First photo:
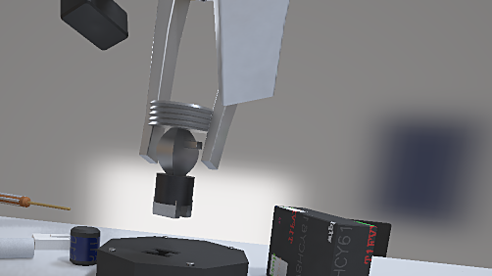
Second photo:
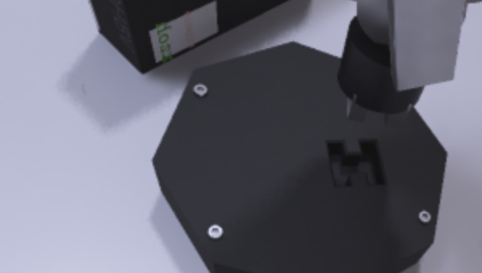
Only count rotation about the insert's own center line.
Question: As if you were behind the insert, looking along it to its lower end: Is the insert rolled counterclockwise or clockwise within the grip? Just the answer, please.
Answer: clockwise
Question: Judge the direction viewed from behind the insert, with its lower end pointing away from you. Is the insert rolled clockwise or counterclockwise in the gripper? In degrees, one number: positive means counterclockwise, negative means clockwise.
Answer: -10
